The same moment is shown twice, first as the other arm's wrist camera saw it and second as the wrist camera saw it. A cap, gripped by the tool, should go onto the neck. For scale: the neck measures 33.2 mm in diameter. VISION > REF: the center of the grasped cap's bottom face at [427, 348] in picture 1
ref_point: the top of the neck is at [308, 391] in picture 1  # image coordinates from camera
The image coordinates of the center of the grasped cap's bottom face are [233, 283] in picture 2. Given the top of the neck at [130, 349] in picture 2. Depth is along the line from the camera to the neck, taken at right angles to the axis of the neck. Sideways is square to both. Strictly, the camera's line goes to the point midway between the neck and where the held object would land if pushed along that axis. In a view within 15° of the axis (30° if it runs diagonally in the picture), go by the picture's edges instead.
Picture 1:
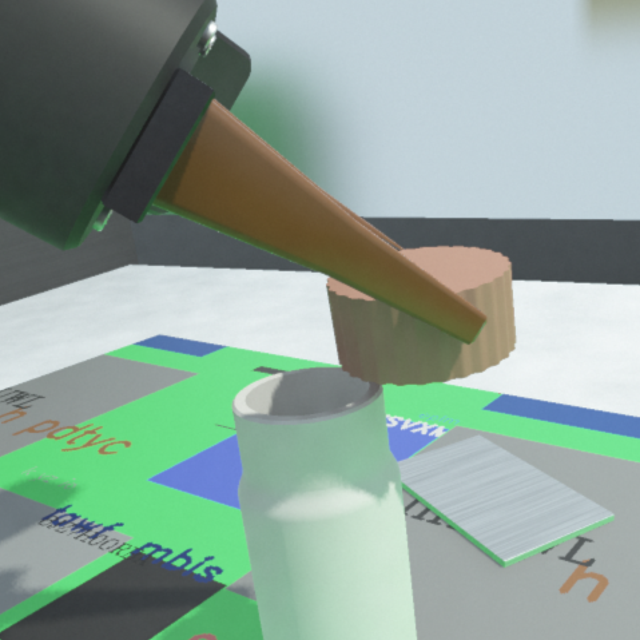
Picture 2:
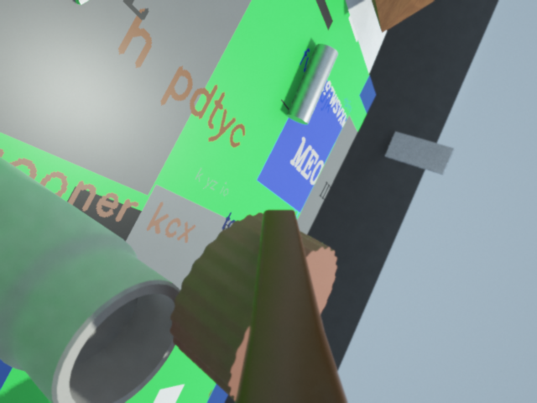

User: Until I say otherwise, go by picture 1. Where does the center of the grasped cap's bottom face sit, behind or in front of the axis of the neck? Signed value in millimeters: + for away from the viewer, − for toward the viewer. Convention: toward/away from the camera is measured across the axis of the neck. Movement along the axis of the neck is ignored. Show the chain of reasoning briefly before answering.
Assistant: Picture 1: leading end at [427, 348], neck at [308, 391]
Picture 2: leading end at [233, 283], neck at [130, 349]
Let g be the gap along the axis, d the offset away from picture 1's camera, and s the offset to the right in picture 1
s ≈ 27.6 mm
In picture 1 it looks 5.9 mm out along the axis: 0.94 g + 0.35 d - 0.03 s = 5.9
In picture 2 it looks 8.3 mm out along the axis: 0.83 g - 0.52 d + 0.21 s = 8.3
Solving: g = 5.6 mm, d = 4.1 mm
Answer: +4.1
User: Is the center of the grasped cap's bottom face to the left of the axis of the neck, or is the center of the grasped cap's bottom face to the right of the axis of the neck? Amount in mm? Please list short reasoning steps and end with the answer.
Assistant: Leading end at [427, 348], neck at [308, 391]
Gap along the axis ≈ 5.6 mm
Pushed straight on, it lands at [429, 371]
Its miss has a component of 122.9 px to the right
Scale that way ≈ 4.46 px/mm
Offset = 122.9 / 4.46 = 27.6 mm
Answer: right, 27.6 mm
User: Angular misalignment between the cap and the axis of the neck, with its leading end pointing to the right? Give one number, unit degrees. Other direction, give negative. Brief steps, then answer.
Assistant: Leading end at [427, 348]
10 mm back along its center line: [422, 307]
If it were straight, that would be at [424, 306]
The difference has a component of 1.7 px to the left
At about 4.47 px/mm, that's 1.7 / 4.47 = 0.4 mm
Its tail end leans asin(0.4 / 10) = 2° that way, so its leading end points to the right
Answer: +2
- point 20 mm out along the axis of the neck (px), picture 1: [296, 304]
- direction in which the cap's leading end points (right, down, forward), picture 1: [0.09, 0.91, 0.39]
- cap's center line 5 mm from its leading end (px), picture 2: [247, 293]
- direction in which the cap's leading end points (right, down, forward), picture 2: [-0.77, -0.41, 0.50]
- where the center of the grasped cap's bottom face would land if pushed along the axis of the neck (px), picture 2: [217, 273]
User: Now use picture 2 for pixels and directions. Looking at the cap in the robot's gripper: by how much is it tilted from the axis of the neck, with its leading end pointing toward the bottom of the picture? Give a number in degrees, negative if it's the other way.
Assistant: -3
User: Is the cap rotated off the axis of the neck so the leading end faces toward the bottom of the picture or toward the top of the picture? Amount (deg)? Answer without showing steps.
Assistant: up, 3°
